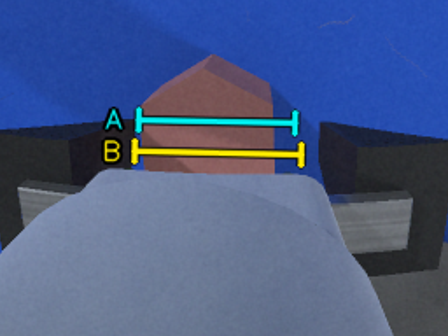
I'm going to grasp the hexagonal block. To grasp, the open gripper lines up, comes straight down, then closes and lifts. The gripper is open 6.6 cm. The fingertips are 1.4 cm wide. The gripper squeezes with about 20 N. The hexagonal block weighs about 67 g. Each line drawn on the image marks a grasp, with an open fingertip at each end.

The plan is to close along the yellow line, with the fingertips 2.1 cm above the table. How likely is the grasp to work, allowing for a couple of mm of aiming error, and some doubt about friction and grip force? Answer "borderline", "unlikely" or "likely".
likely
